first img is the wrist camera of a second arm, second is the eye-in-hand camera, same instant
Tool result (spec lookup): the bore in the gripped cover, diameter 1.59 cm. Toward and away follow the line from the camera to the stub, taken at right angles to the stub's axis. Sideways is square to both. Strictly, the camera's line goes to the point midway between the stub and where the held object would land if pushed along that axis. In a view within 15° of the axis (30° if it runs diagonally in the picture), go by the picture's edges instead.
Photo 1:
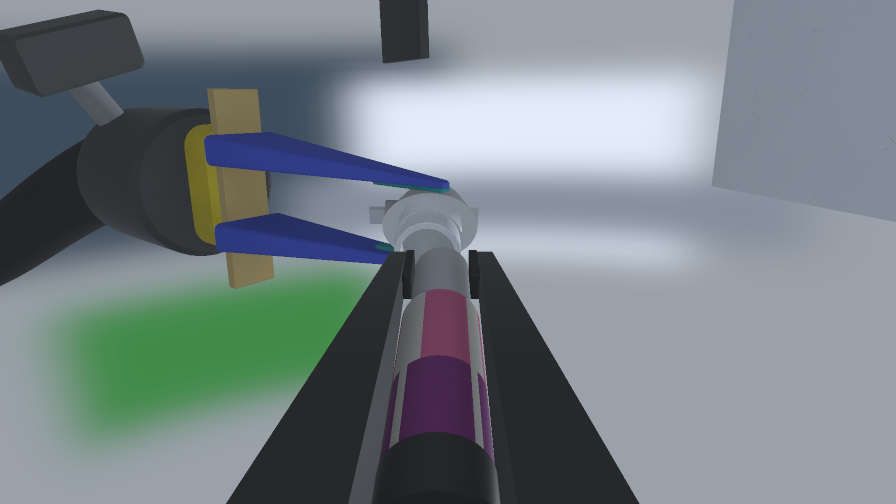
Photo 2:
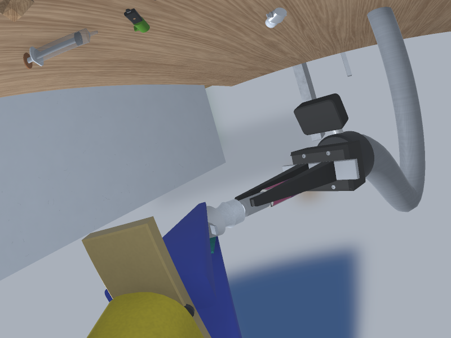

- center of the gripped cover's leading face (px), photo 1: (427, 254)
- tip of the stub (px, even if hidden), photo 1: (441, 268)
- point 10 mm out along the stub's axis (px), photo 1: (442, 255)
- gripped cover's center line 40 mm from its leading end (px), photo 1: (431, 211)
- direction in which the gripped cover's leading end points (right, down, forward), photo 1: [0.00, 0.38, -0.92]
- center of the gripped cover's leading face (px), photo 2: (237, 210)
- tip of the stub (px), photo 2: (240, 209)
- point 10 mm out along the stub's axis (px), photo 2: (231, 213)
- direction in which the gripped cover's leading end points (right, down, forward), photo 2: [0.79, -0.22, 0.58]
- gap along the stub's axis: 6.9 mm
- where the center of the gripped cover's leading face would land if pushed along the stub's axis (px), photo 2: (243, 208)
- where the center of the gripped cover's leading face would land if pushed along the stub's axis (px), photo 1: (426, 264)
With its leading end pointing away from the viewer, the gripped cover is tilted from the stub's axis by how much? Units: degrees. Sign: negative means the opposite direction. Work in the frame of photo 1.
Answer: 0
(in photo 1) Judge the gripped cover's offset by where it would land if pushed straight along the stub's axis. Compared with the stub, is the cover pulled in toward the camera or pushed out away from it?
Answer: Pulled in
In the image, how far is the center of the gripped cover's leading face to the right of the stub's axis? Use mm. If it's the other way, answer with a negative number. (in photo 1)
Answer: -4.3
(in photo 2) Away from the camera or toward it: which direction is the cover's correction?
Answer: Away from the camera.
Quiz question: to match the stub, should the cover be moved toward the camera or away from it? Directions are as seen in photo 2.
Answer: Away from it
